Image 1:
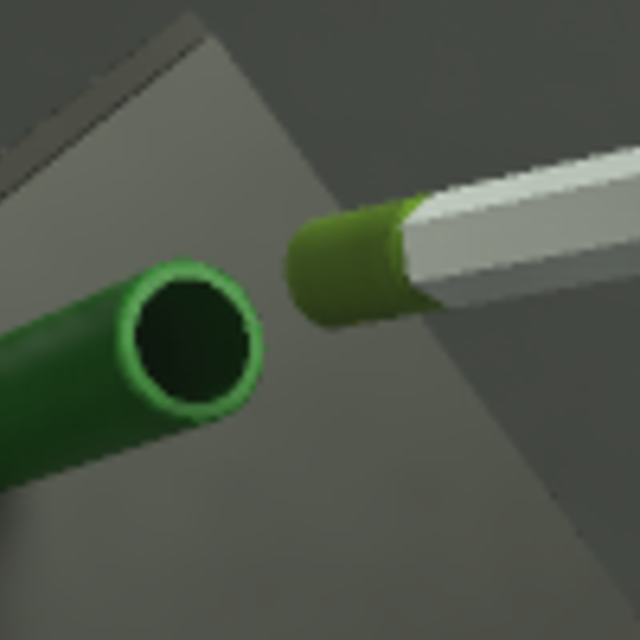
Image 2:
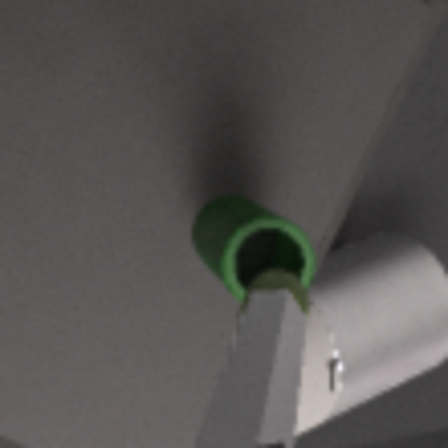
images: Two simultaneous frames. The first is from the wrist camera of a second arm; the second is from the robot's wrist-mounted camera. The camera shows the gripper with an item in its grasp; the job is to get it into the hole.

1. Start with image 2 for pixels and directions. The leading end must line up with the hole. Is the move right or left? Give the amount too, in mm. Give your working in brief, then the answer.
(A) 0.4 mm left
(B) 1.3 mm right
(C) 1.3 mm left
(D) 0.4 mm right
Leading end at (277, 301), hole at (269, 263)
Gap along the axis ≈ 14.6 mm
Pushed straight in, it lands at (259, 285)
Its miss has a component of 9.9 px left
Scale that way ≈ 7.84 px/mm
Offset = 9.9 / 7.84 = 1.3 mm
Final answer: B
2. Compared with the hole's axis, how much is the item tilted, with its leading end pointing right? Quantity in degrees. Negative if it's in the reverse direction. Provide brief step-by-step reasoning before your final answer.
Leading end at (277, 301)
50 mm back along its center line: (253, 401)
If it were straight, that would be at (367, 383)
The difference has a component of 111.5 px left
At about 11.76 px/mm, that's 111.5 / 11.76 = 9.5 mm
Its rear end leans asin(9.5 / 50) = 11° that way, so its leading end points right
Final answer: 11
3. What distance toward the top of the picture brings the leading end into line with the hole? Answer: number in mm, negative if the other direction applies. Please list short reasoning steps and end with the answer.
Leading end at (277, 301), hole at (269, 263)
Gap along the axis ≈ 14.6 mm
Pushed straight in, it lands at (259, 285)
Its miss has a component of 21.9 px toward the bottom of the picture
Scale that way ≈ 8.0 px/mm
Offset = 21.9 / 8.0 = 2.7 mm
Final answer: 2.7
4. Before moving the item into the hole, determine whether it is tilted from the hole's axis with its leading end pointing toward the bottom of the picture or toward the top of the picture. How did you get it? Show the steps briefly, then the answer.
Leading end at (277, 301)
50 mm back along its center line: (253, 401)
If it were straight, that would be at (367, 383)
The difference has a component of 16.0 px toward the bottom of the picture
At about 12.1 px/mm, that's 16.0 / 12.1 = 1.3 mm
Its rear end leans asin(1.3 / 50) = 1° that way, so its leading end points toward the top of the picture
Final answer: up
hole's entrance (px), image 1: (192, 341)
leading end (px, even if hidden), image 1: (319, 275)
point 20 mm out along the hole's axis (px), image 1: (330, 287)
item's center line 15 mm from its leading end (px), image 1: (469, 245)
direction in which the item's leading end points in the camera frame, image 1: [-0.66, 0.13, 0.74]
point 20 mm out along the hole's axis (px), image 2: (295, 283)
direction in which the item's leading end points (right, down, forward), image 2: [0.04, 0.04, 1.00]
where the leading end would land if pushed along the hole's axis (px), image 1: (220, 315)
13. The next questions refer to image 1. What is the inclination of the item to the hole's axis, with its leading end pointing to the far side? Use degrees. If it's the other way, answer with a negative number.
-9
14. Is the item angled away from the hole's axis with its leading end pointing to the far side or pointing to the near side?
near side
